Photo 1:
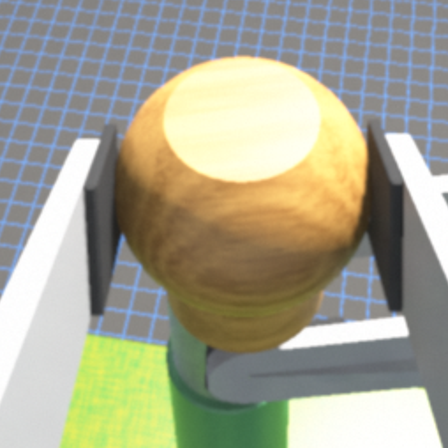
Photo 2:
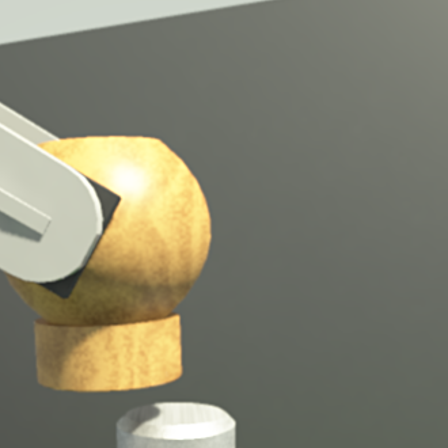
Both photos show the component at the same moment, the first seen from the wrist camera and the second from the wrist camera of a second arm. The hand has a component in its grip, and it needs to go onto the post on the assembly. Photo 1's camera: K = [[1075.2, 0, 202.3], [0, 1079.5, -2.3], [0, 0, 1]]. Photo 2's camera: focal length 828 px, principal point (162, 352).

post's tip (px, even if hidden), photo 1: (223, 246)
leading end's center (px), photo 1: (244, 280)
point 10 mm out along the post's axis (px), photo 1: (222, 216)
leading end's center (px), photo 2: (109, 377)
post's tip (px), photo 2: (175, 413)
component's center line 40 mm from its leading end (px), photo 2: (100, 180)
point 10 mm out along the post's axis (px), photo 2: (175, 367)
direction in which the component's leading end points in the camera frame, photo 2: [0.04, 0.99, 0.16]
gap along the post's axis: 8 mm
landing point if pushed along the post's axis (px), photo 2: (110, 417)
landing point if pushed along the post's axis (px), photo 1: (245, 304)

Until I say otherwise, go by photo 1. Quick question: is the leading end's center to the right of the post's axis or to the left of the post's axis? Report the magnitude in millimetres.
right, 4 mm

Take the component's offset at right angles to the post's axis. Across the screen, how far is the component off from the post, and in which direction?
4 mm to the right

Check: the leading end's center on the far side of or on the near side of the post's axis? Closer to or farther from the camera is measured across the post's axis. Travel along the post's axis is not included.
near side

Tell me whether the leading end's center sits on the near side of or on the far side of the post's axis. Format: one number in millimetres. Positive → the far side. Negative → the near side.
-13

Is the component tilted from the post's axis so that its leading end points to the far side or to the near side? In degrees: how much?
far side, 1.3°
